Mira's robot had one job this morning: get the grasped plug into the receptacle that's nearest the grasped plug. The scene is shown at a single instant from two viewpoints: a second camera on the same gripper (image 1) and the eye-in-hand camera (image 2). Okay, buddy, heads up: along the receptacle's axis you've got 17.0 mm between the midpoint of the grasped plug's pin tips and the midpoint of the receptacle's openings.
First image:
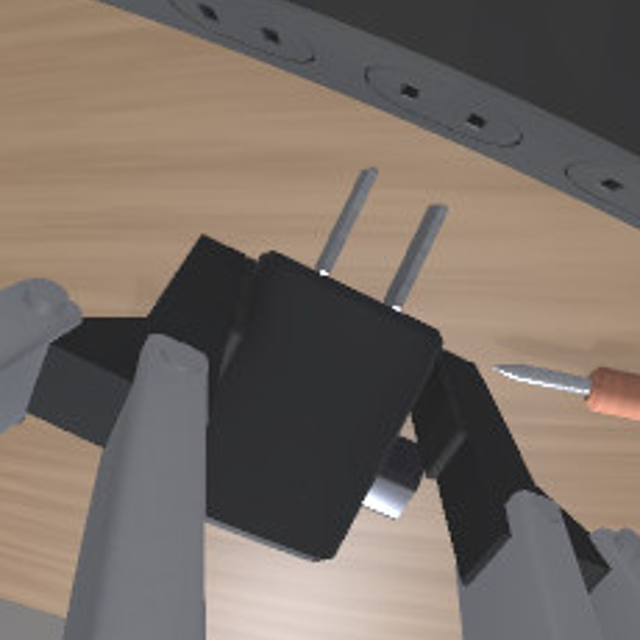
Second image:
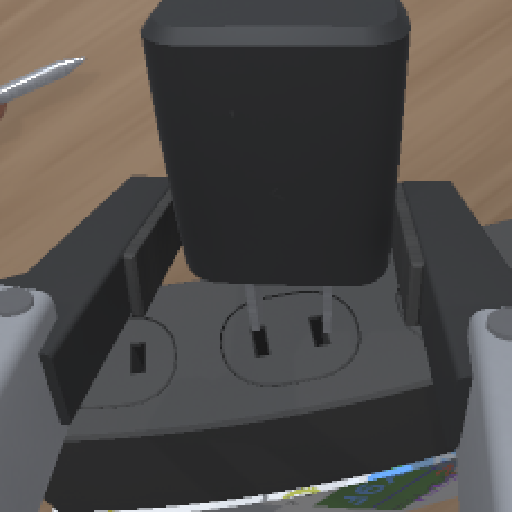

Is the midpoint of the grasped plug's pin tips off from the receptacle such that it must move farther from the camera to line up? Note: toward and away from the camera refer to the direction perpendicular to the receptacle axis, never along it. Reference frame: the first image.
Yes
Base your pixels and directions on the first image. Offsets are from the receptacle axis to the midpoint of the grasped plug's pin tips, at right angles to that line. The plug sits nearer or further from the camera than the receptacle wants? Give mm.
Nearer, 8 mm.
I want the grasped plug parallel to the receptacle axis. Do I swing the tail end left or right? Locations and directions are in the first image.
Right
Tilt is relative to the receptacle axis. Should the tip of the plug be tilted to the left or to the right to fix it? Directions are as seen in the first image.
The tip should be tilted to the left.
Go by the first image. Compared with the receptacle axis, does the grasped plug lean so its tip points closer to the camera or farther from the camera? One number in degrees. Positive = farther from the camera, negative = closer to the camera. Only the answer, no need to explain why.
0
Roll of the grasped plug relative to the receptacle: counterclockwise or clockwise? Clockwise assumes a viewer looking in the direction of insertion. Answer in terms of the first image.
Clockwise
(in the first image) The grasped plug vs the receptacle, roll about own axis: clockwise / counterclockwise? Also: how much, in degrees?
Clockwise, 14°
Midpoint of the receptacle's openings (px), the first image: (442, 107)
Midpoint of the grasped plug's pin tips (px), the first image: (405, 187)
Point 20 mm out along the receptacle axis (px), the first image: (397, 211)
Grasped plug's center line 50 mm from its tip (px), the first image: (270, 466)
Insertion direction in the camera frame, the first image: [0.40, -0.92, 0.00]
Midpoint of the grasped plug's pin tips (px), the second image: (292, 319)
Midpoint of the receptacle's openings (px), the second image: (289, 336)
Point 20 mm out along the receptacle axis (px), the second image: (281, 276)
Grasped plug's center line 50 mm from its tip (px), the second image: (278, 81)
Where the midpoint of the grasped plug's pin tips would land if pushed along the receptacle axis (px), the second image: (298, 367)
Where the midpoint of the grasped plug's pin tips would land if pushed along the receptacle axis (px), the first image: (446, 94)
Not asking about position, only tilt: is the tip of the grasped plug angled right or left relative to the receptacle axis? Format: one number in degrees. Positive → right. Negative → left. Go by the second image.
-2
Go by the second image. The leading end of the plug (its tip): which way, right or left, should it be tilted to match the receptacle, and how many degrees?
Right, 2°
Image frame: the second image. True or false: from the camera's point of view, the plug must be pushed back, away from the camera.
True
